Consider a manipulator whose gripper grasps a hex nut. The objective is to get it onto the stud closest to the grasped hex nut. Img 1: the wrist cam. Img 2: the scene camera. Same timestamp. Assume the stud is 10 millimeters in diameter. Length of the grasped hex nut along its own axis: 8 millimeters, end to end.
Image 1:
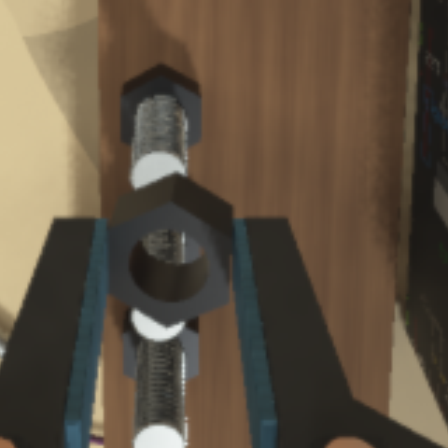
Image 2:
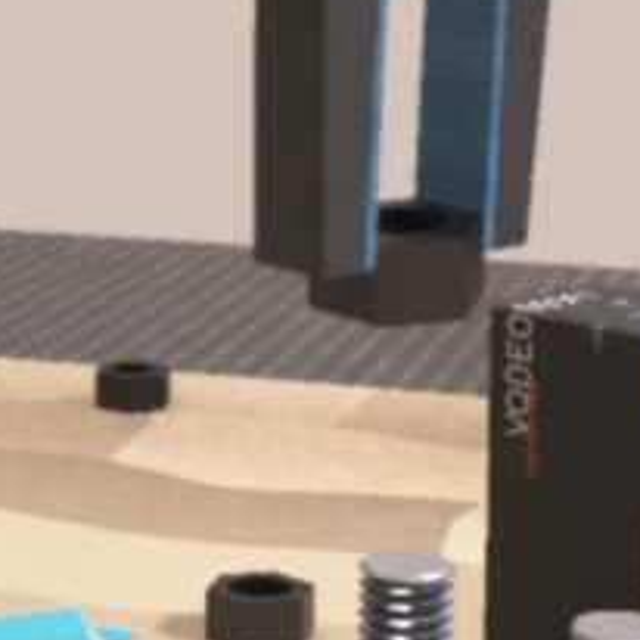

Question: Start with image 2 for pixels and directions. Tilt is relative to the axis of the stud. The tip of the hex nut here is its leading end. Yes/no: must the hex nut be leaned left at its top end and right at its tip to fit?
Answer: no
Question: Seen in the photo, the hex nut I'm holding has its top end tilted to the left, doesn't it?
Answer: Yes
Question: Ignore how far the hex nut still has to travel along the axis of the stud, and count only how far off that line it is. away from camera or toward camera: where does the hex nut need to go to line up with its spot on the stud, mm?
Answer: toward camera, 5 mm
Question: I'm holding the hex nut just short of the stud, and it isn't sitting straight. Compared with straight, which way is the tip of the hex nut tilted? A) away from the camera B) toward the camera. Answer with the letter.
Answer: A
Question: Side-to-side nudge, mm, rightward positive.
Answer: 2 mm
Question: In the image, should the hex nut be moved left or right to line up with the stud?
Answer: Right
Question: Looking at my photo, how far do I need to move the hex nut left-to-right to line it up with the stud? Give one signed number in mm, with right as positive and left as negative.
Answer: +2 mm
